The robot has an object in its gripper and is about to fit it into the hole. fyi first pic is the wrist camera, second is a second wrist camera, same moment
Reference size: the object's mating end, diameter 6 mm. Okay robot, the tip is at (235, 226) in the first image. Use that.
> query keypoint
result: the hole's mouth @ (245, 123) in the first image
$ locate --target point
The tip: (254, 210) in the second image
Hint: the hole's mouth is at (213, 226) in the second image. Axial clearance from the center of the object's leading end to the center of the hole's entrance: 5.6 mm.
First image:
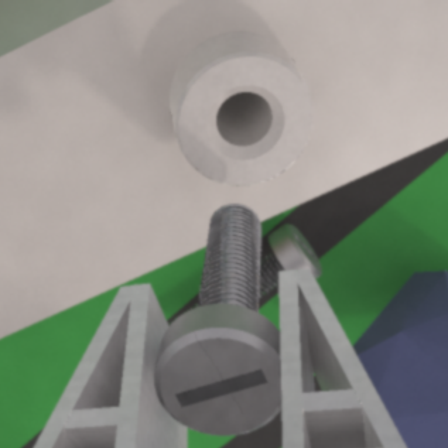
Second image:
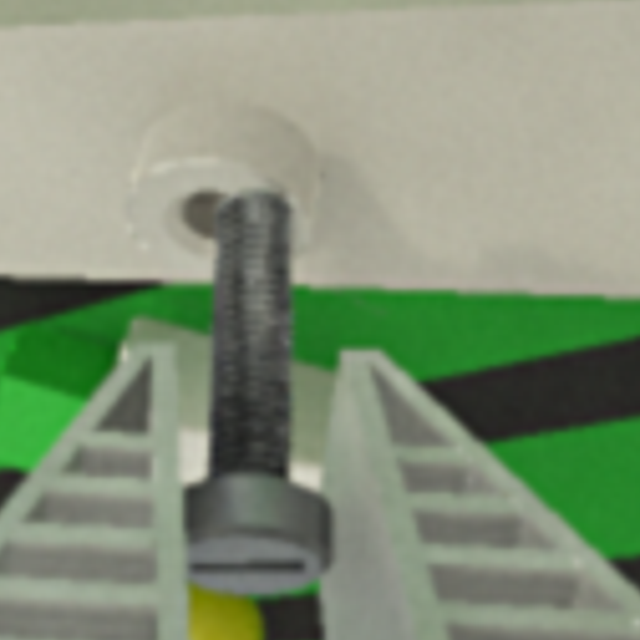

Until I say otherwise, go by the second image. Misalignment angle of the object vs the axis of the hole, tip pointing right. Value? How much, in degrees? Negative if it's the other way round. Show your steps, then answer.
Tip at (254, 210)
30 mm back along its center line: (246, 566)
If it were straight, that would be at (170, 538)
The difference has a component of 81.5 px right
At about 14.97 px/mm, that's 81.5 / 14.97 = 5.4 mm
Its back end leans asin(5.4 / 30) = 10° that way, so its tip points left
Answer: -10

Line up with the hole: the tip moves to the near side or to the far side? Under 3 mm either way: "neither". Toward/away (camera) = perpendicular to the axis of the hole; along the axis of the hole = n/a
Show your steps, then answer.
The second image: tip at (254, 210), hole at (213, 226)
The first image: tip at (235, 226), hole at (245, 123)
Let g be the gap along the axis, d the offset away from the second image's camera, and s the offset to the right in the second image
s ≈ 2.9 mm
In the second image it looks -1.9 mm out along the axis: 0.76 g + 0.65 d - 0.01 s = -1.9
In the first image it looks 9.9 mm out along the axis: 0.42 g - 0.87 d - 0.25 s = 9.9
Solving: g = 5.7 mm, d = -9.5 mm
Answer: Far side

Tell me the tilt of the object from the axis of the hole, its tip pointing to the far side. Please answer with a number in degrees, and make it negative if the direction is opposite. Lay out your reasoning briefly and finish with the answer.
If it were straight, the object would be seen about 49° from end-on
It's seen about 54° from end-on
Its back end leans 54 - 49 = 5° to the far side, so its tip points to the near side
Answer: -5

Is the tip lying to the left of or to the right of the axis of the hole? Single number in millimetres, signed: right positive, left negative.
2.9
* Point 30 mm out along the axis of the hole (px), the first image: (302, 267)
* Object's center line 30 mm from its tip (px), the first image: (221, 388)
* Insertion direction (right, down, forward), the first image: [-0.14, -0.60, 0.79]
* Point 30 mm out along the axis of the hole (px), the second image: (133, 521)
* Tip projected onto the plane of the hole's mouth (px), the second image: (267, 158)
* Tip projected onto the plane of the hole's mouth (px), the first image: (228, 202)

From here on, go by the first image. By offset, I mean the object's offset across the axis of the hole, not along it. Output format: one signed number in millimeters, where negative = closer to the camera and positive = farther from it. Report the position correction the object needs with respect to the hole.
-8.6

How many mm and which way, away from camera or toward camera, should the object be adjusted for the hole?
8.6 mm toward the camera.

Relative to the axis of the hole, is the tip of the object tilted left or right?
Right

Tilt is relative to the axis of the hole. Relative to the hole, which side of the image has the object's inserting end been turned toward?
Right
